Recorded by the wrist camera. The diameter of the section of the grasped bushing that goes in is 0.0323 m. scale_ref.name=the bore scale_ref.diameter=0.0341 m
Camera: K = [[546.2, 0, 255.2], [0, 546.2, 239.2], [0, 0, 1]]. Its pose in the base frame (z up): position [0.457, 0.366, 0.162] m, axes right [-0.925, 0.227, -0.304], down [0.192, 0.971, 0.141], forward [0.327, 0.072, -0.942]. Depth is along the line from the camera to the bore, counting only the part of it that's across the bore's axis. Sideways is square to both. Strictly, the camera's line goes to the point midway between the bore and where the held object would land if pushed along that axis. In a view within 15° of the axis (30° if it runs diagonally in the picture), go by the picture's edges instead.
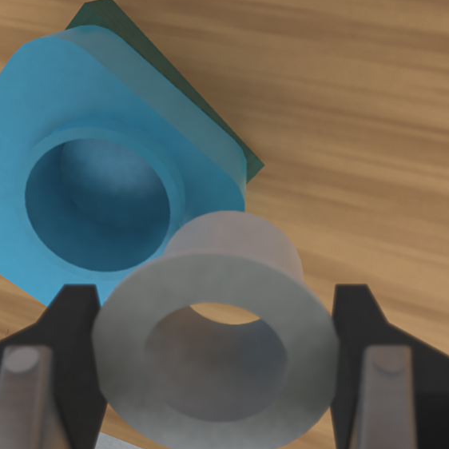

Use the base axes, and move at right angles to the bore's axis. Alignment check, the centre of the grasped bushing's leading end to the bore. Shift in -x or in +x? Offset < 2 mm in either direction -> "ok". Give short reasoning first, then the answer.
Move right ≈ -33.9 mm, along [-0.75, 0.54, -0.39]
Move away from the camera ≈ 0.4 mm, along [0.63, 0.76, -0.16]
x: -33.9 × -0.75 + 0.4 × 0.63 = 25.7 mm
Answer: +x
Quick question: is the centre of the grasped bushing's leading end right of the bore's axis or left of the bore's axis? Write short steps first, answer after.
Leading end at (231, 276), bore at (98, 209)
Gap along the axis ≈ 11.6 mm
Pushed straight in, it lands at (233, 253)
Its miss has a component of 142.4 px right
Scale that way ≈ 4.2 px/mm
Offset = 142.4 / 4.2 = 33.9 mm
Answer: right
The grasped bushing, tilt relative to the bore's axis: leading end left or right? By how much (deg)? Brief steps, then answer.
Leading end at (231, 276)
30 mm back along its center line: (216, 358)
If it were straight, that would be at (224, 361)
The difference has a component of 8.7 px left
At about 5.58 px/mm, that's 8.7 / 5.58 = 1.6 mm
Its back end leans asin(1.6 / 30) = 3° that way, so its leading end points right
Answer: 3° right
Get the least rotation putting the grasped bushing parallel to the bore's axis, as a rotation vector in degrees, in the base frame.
[-2, -2, 1]
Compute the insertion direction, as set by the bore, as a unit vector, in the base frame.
[0.21, -0.36, -0.91]
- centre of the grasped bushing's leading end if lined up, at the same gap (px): (84, 229)
